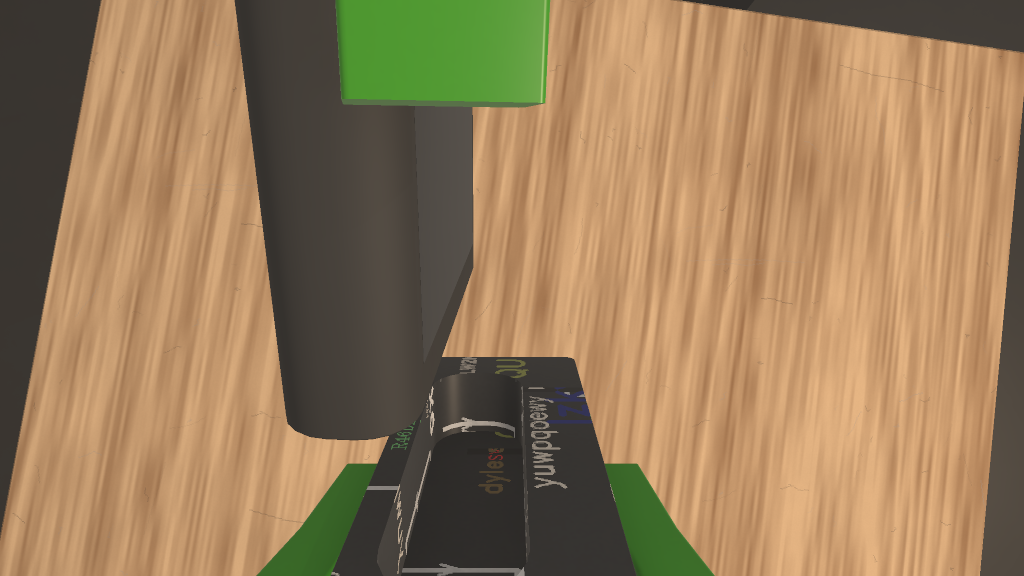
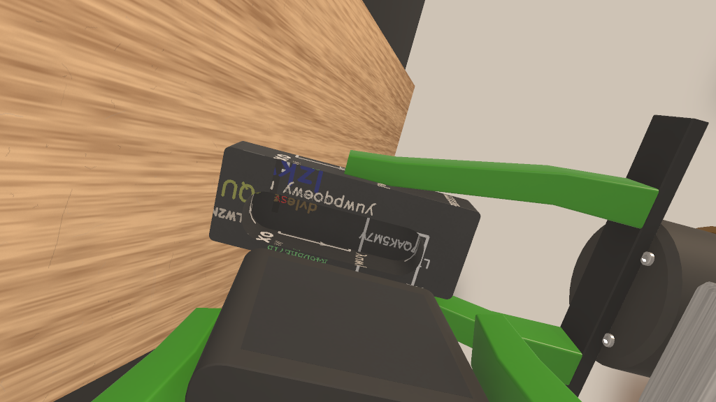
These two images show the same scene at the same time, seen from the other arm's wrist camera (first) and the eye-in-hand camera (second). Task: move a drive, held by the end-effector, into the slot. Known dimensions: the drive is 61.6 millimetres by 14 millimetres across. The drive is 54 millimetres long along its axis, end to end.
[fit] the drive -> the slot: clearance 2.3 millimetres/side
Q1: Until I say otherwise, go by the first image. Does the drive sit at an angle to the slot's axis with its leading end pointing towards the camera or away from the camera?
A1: away
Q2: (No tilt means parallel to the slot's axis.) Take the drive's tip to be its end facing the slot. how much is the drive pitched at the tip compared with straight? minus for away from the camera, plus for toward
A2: -6°
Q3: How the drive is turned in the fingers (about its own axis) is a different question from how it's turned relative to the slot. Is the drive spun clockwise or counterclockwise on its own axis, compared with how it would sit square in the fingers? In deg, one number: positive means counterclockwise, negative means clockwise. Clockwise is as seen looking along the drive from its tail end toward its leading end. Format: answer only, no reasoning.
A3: -17
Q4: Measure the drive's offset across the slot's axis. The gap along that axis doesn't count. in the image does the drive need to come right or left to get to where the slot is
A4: right
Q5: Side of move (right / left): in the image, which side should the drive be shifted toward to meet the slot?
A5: Right
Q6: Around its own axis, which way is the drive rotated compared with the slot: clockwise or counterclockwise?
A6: clockwise
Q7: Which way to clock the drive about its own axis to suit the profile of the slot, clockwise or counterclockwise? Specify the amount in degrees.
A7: counterclockwise, 3°
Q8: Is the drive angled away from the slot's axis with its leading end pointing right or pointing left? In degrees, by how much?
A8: 0°
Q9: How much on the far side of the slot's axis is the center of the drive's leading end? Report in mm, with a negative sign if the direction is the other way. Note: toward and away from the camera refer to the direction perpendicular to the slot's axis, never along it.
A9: -5.3
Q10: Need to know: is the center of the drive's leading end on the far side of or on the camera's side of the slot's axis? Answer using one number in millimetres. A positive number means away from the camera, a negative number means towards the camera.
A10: -5.3
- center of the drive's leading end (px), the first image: (406, 319)
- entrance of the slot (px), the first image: (468, 448)
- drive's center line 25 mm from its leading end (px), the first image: (398, 141)
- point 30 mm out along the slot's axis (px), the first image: (465, 267)
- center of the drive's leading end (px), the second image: (340, 288)
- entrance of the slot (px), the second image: (333, 234)
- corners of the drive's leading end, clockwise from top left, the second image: (247, 243), (440, 292), (425, 330), (236, 285)
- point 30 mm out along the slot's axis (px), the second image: (325, 269)
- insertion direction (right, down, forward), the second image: [0.02, -0.26, 0.97]
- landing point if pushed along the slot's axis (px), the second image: (344, 258)
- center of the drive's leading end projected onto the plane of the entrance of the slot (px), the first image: (412, 468)
